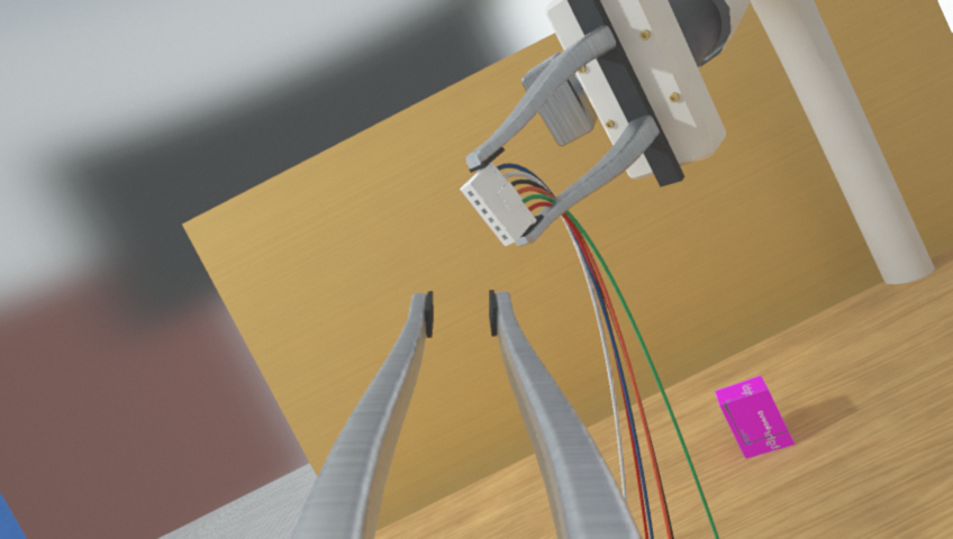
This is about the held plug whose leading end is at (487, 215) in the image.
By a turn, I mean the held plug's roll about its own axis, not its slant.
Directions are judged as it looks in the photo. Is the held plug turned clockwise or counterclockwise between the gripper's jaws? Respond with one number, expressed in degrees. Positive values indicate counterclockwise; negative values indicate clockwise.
7
